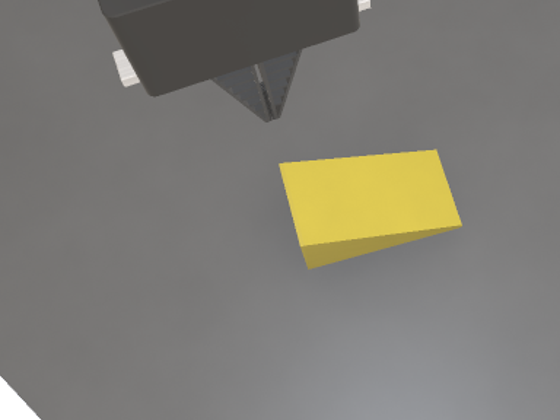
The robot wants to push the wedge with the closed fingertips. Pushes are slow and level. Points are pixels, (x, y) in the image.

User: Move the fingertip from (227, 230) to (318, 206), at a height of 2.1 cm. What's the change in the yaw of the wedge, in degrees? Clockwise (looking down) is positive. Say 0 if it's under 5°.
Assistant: 0
